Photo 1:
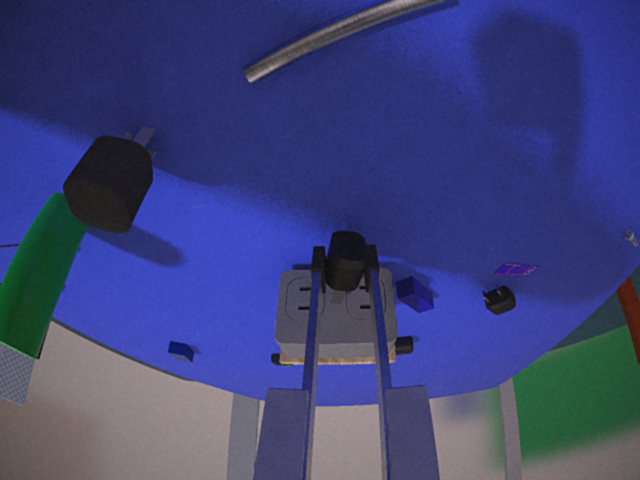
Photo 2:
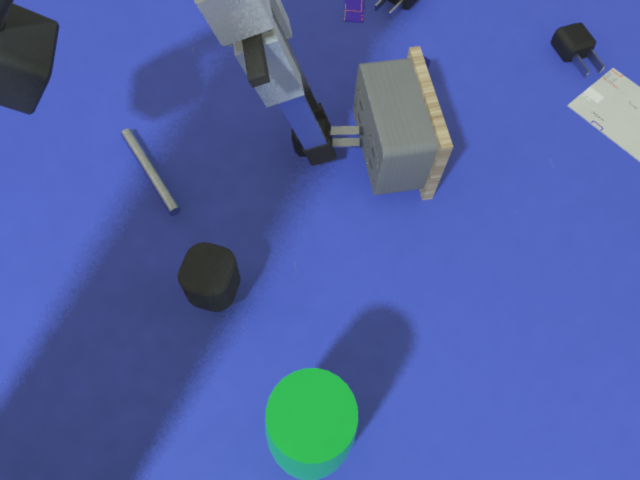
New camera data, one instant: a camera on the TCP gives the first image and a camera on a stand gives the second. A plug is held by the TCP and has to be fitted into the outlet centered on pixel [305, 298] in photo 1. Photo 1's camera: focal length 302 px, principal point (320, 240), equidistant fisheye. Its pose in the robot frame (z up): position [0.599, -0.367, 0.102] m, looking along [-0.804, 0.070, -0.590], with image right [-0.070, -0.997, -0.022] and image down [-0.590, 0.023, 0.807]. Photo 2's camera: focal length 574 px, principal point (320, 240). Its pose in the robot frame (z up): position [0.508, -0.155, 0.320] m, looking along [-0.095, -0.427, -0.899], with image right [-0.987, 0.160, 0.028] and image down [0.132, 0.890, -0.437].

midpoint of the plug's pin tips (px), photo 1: (335, 293)
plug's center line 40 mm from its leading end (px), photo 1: (349, 247)
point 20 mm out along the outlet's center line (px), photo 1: (300, 282)
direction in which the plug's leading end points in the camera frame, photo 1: [-0.13, 0.68, 0.72]
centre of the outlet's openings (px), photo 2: (371, 158)
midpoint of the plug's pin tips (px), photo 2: (359, 136)
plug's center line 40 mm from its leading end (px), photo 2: (296, 138)
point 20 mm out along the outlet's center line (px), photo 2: (340, 162)
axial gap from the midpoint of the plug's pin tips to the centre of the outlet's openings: 4 mm
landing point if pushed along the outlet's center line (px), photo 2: (365, 135)
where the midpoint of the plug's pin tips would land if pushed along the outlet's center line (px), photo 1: (335, 296)
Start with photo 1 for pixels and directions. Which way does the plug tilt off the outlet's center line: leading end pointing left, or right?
left
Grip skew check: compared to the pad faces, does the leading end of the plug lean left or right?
left
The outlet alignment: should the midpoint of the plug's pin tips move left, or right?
left
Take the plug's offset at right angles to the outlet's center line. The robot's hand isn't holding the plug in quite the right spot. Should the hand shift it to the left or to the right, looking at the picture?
It should shift it to the left.
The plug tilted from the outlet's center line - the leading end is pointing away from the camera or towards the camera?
towards
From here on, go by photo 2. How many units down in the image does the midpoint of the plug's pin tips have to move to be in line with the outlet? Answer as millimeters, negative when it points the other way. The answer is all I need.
+14
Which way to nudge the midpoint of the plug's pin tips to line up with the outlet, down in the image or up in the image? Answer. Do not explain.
down
